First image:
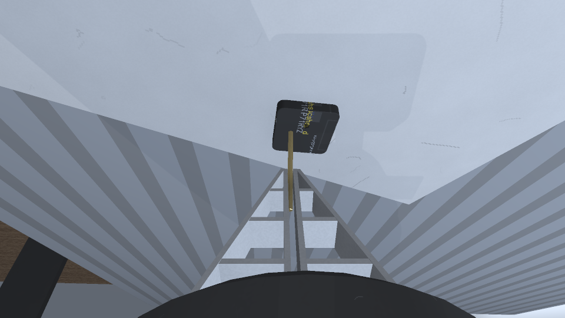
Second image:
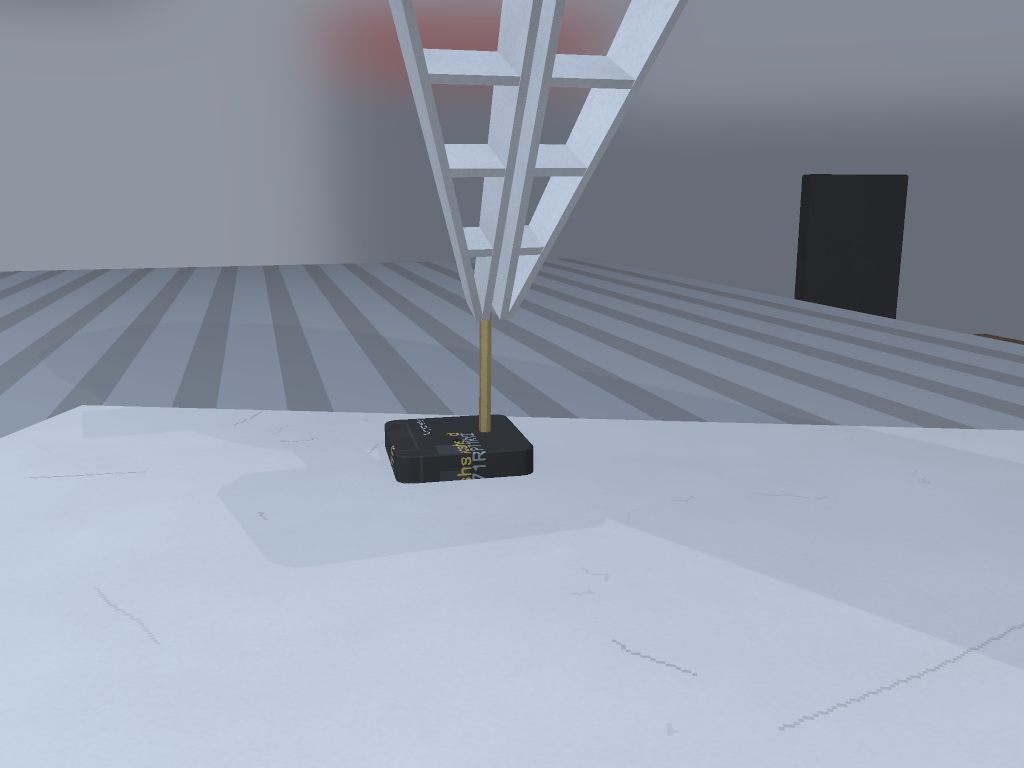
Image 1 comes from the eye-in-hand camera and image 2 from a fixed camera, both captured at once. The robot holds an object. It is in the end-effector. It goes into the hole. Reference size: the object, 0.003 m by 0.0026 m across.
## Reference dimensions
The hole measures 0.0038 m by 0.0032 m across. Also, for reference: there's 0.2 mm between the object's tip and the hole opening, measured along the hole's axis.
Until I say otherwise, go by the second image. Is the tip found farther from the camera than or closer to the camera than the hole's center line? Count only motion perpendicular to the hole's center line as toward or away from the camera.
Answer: farther
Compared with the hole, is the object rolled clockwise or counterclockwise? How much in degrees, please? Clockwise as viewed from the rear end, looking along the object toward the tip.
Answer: Hard to tell from this view: somewhere between 6° clockwise and 34° counterclockwise. I'd look again from closer, or from another side.
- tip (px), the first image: (290, 132)
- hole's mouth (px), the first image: (305, 126)
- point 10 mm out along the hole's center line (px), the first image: (306, 140)
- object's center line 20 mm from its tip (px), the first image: (290, 160)
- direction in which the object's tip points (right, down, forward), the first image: [0.03, -0.80, 0.60]
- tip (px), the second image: (484, 431)
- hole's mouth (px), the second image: (459, 439)
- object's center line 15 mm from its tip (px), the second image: (485, 373)
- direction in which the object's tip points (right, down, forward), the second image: [-0.01, 0.98, 0.21]
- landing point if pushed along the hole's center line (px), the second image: (484, 432)
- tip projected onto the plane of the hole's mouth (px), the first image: (290, 132)
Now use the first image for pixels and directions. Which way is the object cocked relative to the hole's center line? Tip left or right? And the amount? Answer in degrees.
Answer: 1° right
